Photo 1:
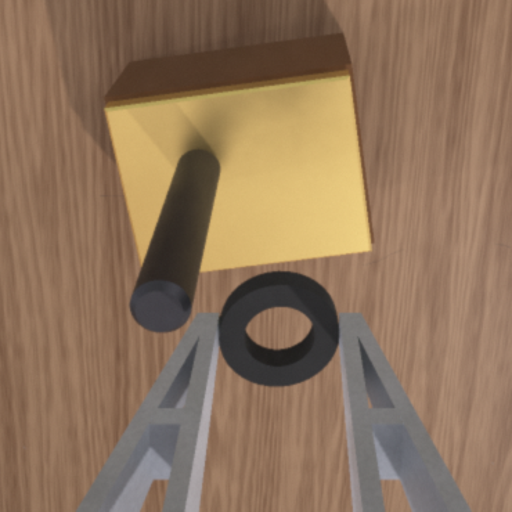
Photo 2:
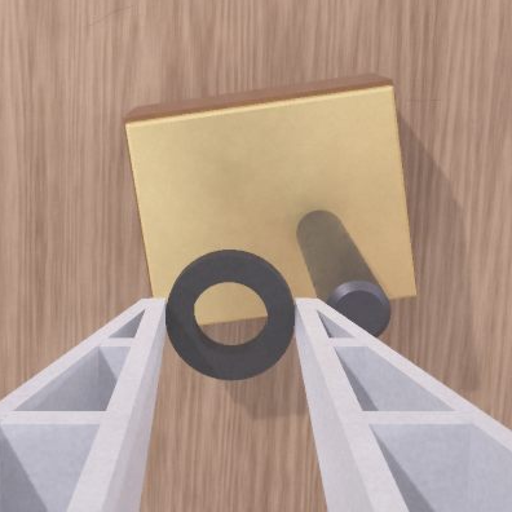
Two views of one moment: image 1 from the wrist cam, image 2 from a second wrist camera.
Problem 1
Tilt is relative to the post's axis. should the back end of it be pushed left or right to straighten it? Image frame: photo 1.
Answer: left
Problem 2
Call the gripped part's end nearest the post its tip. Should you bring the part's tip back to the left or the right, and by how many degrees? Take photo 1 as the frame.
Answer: The right, 3°
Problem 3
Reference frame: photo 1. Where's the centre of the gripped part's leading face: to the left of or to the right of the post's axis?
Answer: Right
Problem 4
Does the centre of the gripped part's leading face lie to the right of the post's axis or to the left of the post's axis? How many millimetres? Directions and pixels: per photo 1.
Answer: 22.4 mm right
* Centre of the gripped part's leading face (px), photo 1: (278, 320)
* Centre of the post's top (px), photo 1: (159, 311)
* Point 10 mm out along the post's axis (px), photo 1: (148, 351)
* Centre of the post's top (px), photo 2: (359, 315)
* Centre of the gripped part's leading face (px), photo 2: (231, 310)
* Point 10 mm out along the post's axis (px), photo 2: (369, 337)
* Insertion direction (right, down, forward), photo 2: [0.00, -0.14, 0.99]
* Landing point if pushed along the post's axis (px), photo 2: (230, 308)
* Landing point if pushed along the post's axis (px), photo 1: (278, 317)
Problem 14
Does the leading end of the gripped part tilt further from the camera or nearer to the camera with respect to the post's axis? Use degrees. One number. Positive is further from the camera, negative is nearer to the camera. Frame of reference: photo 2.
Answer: 1
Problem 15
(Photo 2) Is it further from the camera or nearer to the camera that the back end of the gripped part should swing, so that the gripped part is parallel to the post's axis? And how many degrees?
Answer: 1° further
